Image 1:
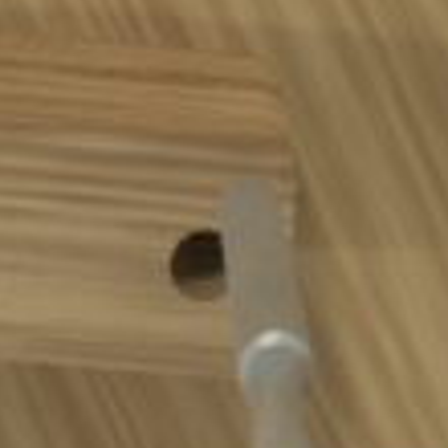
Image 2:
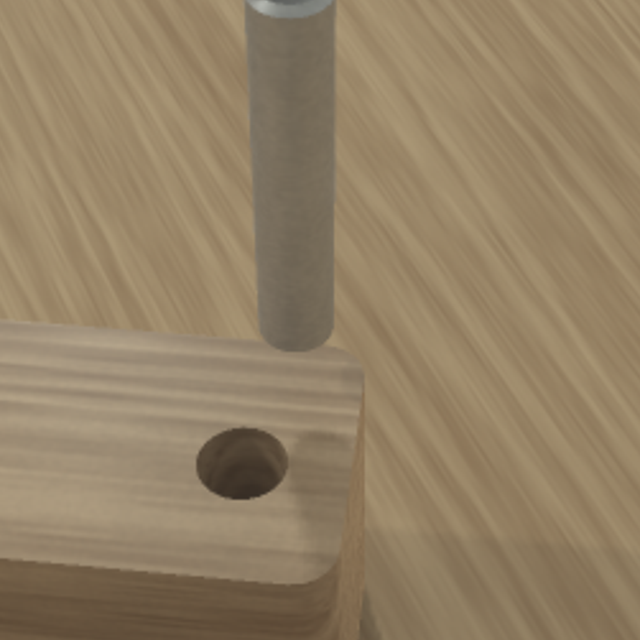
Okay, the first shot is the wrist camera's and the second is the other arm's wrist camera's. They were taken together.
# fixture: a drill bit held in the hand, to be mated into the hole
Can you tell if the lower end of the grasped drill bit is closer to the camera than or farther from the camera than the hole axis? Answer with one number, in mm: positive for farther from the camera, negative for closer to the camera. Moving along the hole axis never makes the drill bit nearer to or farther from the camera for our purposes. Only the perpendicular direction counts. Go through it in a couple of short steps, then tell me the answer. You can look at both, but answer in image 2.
Image 2: leading end at (296, 329), hole at (242, 463)
Image 1: leading end at (248, 202), hole at (204, 266)
Let g be the gap along the axis, d the offset away from image 2's camera, and s the offset to the right in image 2
s ≈ 5.8 mm
In image 2 it looks 11.8 mm out along the axis: 0.62 g + 0.78 d - 0.02 s = 11.8
In image 1 it looks -6.3 mm out along the axis: 0.4 g - 0.91 d - 0.05 s = -6.3
Solving: g = 7.0 mm, d = 9.7 mm
Final answer: +9.7

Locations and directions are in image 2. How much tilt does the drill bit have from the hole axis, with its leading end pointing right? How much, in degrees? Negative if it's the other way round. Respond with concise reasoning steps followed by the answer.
Leading end at (296, 329)
30 mm back along its center line: (291, 65)
If it were straight, that would be at (284, 65)
The difference has a component of 7.2 px right
At about 12.87 px/mm, that's 7.2 / 12.87 = 0.6 mm
Its rear end leans asin(0.6 / 30) = 1° that way, so its leading end points left
Final answer: -1
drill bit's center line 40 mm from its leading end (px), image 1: (279, 390)
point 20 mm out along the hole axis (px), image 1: (208, 351)
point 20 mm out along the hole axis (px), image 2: (228, 311)
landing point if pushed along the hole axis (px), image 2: (298, 379)
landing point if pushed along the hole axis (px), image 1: (245, 179)
